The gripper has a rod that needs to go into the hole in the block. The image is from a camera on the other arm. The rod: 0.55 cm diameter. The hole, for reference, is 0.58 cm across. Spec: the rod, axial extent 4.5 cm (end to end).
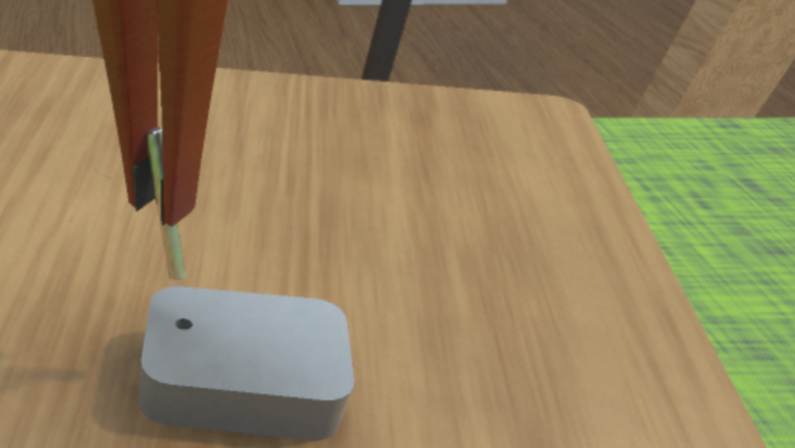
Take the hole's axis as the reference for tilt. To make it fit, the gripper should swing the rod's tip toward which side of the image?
Left

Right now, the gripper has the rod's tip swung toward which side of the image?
Right

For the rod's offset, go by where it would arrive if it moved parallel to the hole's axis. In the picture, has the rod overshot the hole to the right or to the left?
It has overshot to the left.

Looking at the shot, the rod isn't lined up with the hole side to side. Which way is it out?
Left

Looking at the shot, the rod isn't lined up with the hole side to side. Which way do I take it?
Right

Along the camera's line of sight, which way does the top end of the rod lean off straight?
Away from the camera

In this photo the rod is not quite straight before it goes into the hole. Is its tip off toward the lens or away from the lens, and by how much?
Toward the lens, 12°

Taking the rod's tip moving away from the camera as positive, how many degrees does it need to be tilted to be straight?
12°
